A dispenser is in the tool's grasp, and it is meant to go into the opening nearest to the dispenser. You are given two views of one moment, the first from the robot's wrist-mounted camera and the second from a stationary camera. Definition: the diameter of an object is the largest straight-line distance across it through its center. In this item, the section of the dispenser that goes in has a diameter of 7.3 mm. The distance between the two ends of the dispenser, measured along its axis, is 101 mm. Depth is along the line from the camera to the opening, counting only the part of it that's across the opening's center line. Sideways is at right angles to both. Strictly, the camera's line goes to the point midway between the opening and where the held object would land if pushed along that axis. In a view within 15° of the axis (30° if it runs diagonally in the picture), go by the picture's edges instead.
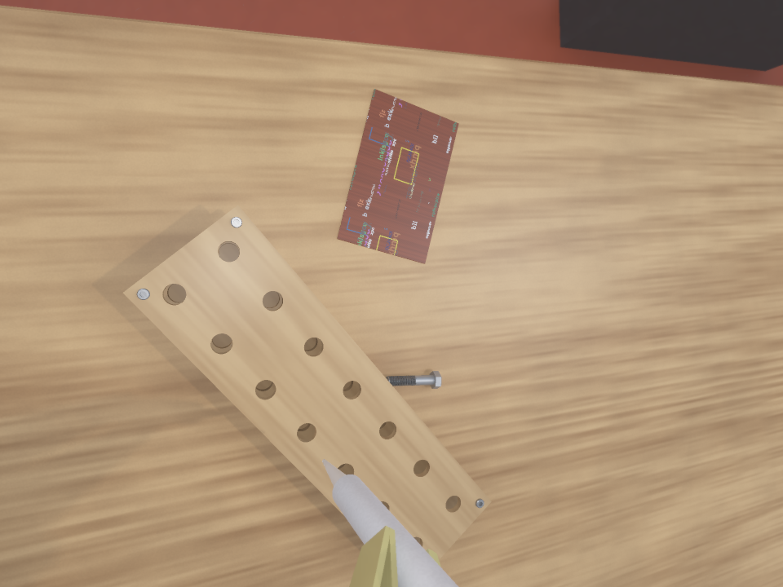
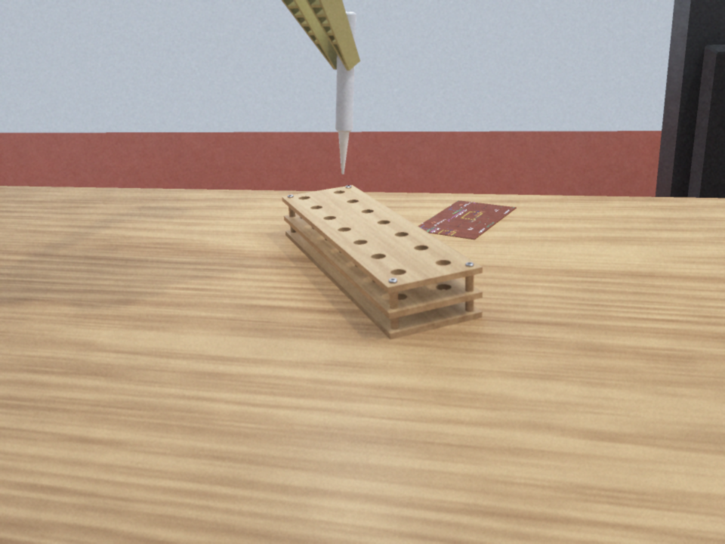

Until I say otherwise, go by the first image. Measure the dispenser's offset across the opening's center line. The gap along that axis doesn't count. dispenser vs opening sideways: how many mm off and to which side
1.4 mm, right

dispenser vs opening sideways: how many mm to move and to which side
1.4 mm, left

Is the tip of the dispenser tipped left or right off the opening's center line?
Left

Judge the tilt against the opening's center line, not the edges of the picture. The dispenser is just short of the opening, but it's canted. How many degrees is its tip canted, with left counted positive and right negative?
+5°
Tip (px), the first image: (324, 460)
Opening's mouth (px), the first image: (306, 432)
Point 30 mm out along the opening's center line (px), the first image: (318, 456)
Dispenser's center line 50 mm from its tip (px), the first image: (369, 518)
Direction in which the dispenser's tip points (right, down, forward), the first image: [-0.41, -0.01, 0.91]
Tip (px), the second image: (342, 174)
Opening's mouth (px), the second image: (344, 229)
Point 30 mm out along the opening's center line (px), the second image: (341, 186)
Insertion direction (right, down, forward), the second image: [0.05, 0.92, 0.38]
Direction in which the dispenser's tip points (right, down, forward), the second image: [-0.04, 0.93, 0.37]
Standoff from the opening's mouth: 38.1 mm
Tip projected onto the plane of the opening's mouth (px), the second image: (346, 228)
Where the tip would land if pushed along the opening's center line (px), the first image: (308, 429)

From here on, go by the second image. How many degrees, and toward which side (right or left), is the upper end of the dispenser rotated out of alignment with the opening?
5° to the right

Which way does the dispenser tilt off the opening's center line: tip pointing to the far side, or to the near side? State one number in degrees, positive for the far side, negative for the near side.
0
